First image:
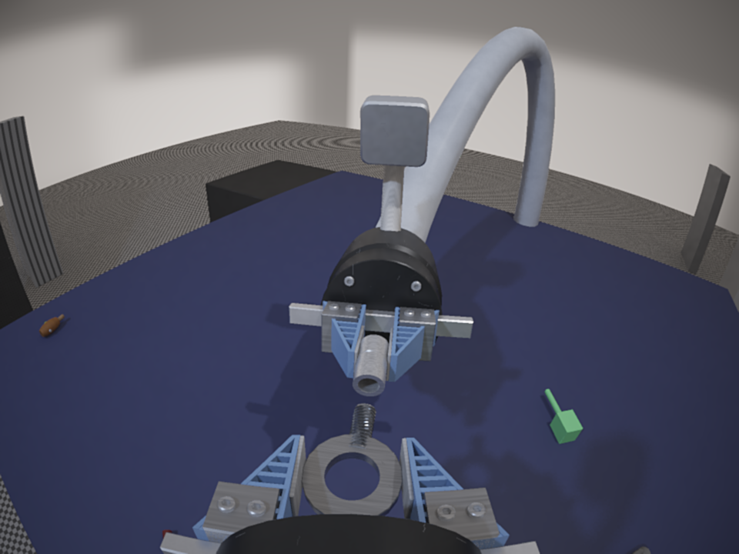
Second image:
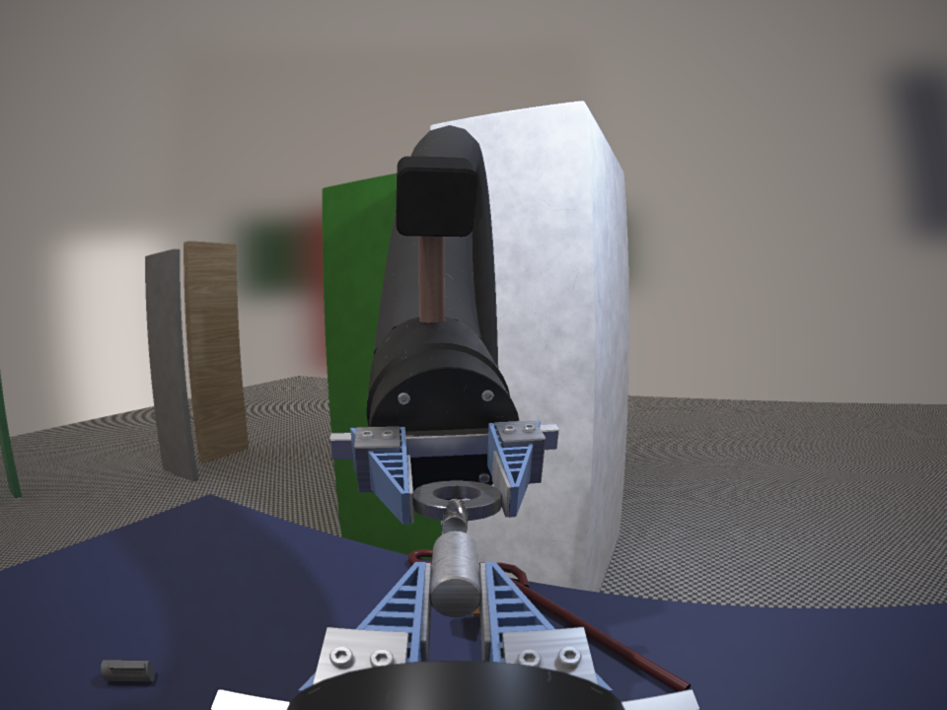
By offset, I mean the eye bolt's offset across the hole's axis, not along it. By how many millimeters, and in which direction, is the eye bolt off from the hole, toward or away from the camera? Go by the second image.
1 mm toward the camera
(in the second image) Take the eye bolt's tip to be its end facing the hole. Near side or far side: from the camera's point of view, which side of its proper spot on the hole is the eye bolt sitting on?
Near side
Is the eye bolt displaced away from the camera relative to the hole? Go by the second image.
No
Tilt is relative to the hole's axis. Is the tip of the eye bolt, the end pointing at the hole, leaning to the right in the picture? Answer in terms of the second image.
No
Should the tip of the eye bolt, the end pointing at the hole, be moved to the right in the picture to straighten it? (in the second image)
Yes
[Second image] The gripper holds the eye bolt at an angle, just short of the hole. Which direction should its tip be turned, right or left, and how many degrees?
Right, 2 degrees
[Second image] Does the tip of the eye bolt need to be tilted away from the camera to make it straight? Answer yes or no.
yes
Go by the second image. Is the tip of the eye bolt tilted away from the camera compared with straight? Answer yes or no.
no
